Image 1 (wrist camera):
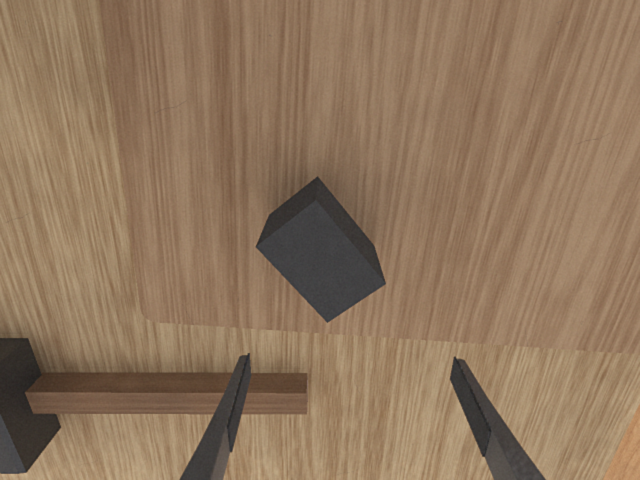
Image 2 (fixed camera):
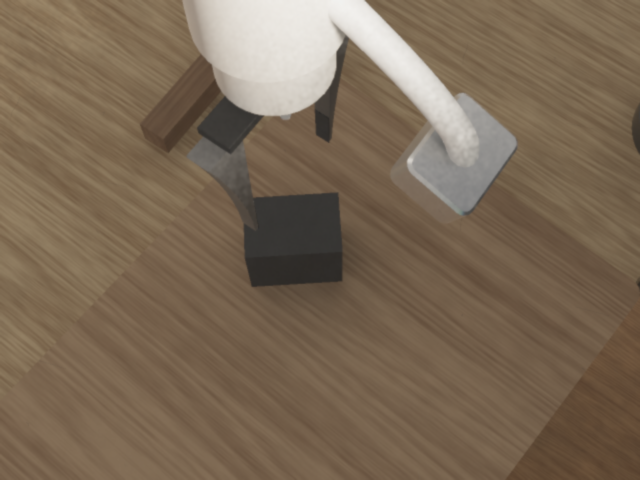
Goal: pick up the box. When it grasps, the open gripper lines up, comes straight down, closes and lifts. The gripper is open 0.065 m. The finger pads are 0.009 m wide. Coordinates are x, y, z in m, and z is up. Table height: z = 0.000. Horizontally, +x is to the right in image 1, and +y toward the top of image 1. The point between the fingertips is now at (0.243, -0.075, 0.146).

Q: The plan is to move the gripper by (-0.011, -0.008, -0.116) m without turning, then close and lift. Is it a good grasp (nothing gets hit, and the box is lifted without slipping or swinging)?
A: Yes
